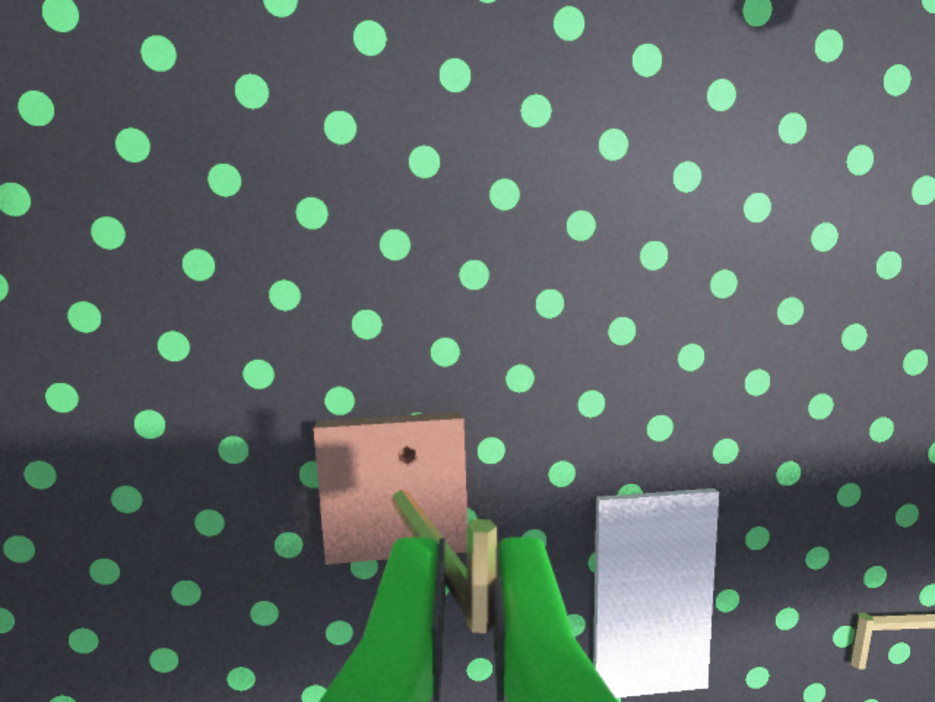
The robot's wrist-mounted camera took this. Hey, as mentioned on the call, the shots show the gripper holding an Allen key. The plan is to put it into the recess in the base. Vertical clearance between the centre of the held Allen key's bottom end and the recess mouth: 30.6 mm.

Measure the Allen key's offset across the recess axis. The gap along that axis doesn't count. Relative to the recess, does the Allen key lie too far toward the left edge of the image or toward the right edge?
It lies too far toward the left edge.

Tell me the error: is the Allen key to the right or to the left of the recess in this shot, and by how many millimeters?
To the left, 1.8 millimeters

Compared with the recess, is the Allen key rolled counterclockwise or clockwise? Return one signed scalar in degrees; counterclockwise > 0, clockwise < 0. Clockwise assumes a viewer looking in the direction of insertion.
-2

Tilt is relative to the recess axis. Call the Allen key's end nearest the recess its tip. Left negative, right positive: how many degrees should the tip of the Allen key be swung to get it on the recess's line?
17°
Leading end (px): (400, 498)
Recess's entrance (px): (406, 456)
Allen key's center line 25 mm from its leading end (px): (432, 542)
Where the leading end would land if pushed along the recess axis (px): (401, 457)
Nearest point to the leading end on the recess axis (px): (407, 496)
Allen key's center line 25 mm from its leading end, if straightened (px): (400, 544)
